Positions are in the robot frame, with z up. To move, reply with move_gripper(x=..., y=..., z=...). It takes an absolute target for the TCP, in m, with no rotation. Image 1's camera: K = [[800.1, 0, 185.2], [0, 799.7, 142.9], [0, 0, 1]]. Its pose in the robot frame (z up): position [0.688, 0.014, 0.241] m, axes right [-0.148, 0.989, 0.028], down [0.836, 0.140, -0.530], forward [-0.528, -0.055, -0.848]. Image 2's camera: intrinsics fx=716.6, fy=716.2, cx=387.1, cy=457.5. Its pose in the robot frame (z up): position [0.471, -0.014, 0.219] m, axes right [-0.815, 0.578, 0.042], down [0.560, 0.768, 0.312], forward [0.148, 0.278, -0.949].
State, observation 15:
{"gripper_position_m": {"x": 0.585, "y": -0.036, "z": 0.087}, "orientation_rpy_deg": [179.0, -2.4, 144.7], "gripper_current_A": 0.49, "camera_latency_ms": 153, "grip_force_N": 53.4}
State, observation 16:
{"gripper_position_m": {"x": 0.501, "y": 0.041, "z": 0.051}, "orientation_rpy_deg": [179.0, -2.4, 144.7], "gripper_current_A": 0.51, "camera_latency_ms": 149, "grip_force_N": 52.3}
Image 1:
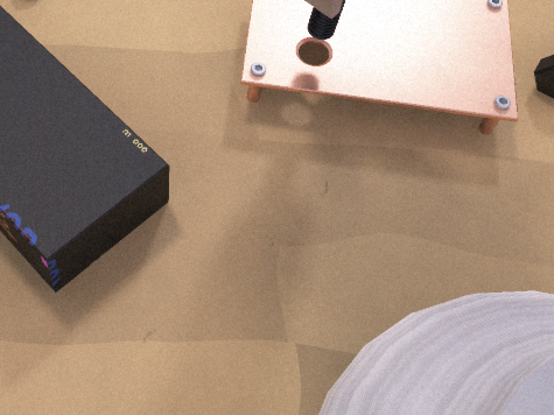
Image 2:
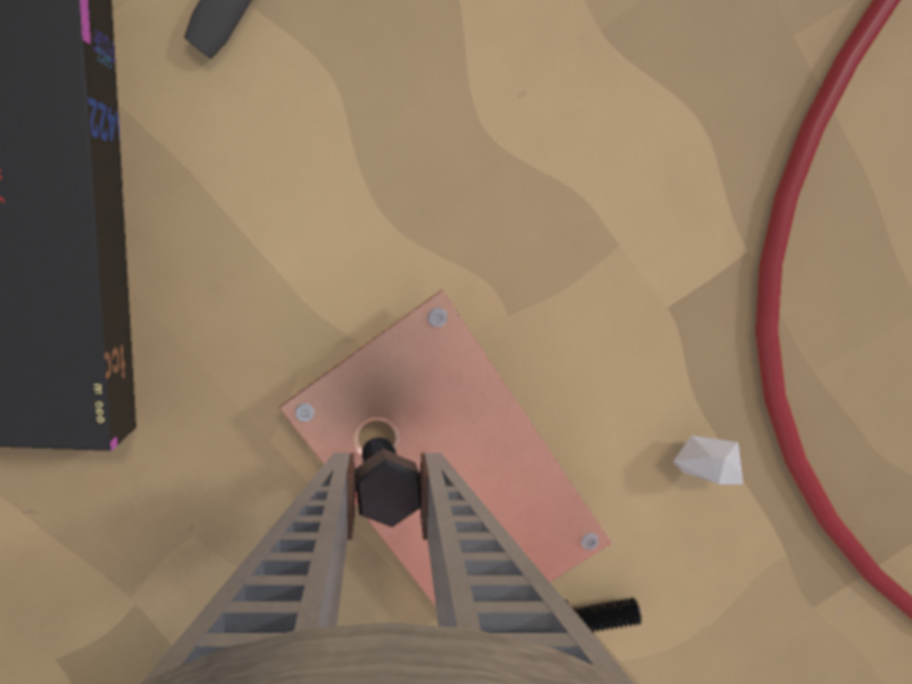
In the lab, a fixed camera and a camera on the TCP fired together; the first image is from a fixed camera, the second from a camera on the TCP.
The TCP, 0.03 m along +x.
move_gripper(x=0.531, y=0.041, z=0.051)
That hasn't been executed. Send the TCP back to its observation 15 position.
move_gripper(x=0.585, y=-0.036, z=0.087)
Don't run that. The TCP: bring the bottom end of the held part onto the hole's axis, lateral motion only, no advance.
move_gripper(x=0.501, y=0.041, z=0.051)
